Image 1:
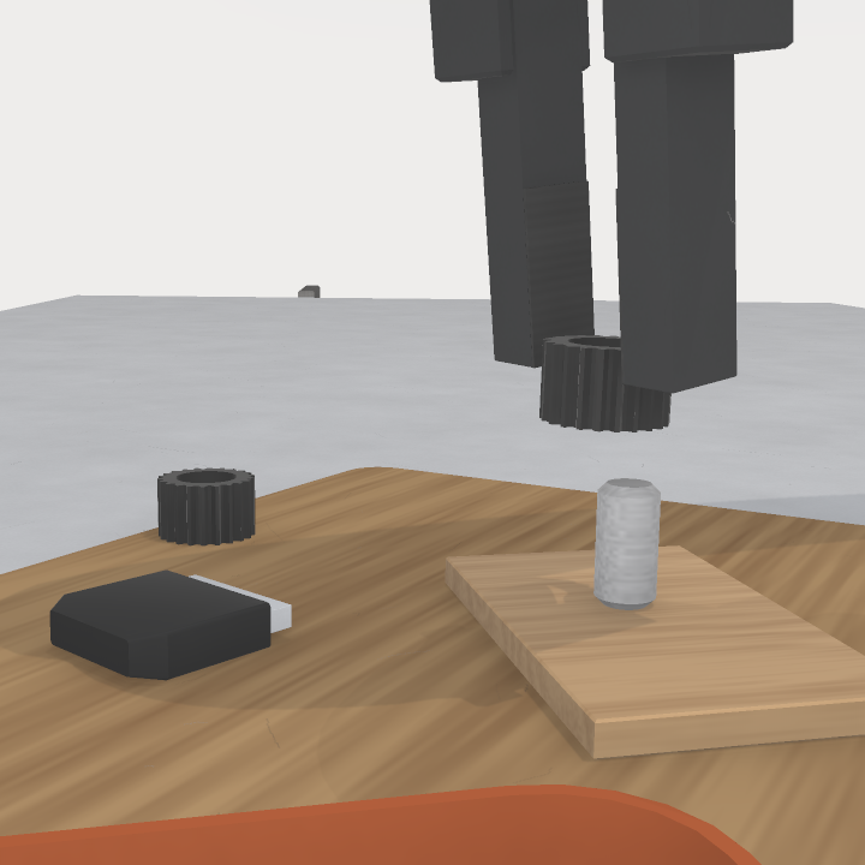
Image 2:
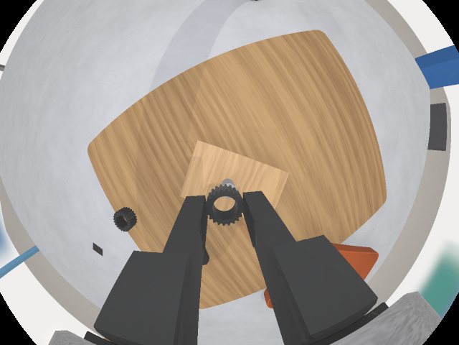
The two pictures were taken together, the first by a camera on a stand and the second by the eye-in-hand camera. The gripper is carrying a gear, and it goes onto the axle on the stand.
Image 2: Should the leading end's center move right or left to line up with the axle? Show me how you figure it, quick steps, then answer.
Leading end at (224, 200), axle at (228, 191)
Gap along the axis ≈ 13.7 mm
Pushed straight on, it lands at (224, 196)
Its miss has a component of 4.9 px left
Scale that way ≈ 1.12 px/mm
Offset = 4.9 / 1.12 = 4.4 mm
=> right
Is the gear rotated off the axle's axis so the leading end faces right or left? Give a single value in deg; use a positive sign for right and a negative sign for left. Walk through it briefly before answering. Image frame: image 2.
Leading end at (224, 200)
10 mm back along its center line: (224, 204)
If it were straight, that would be at (224, 204)
The difference has a component of 0.4 px right
At about 1.33 px/mm, that's 0.4 / 1.33 = 0.3 mm
Its rear end leans asin(0.3 / 10) = 2° that way, so its leading end points left
=> -2
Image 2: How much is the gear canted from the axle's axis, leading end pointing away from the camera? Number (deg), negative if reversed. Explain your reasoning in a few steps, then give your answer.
Leading end at (224, 200)
10 mm back along its center line: (224, 204)
If it were straight, that would be at (224, 204)
The difference has a component of 0.0 px away from the camera
At about 1.25 px/mm, that's 0.0 / 1.25 = 0.0 mm
Its rear end leans asin(0.0 / 10) = 0° that way
=> 0
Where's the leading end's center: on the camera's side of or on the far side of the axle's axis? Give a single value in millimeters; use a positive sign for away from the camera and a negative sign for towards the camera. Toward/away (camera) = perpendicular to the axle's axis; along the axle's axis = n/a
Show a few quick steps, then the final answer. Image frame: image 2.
Image 2: leading end at (224, 200), axle at (228, 191)
Image 1: leading end at (603, 420), axle at (629, 482)
Let g be the gap along the axis, d the offset away from image 2's camera, and s the offset to the right in image 2
s ≈ -4.4 mm
In image 2 it looks 7.3 mm out along the axis: 0.25 g + 0.97 d + 0.06 s = 7.3
In image 1 it looks 13.4 mm out along the axis: 0.98 g - 0.14 d - 0.14 s = 13.4
Solving: g = 13.7 mm, d = 4.3 mm
=> 4.3
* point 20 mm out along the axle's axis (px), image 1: (633, 392)
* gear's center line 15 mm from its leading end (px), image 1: (607, 352)
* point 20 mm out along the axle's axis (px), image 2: (229, 197)
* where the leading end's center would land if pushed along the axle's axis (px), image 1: (601, 481)
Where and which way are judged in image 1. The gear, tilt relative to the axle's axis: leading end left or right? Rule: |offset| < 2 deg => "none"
none
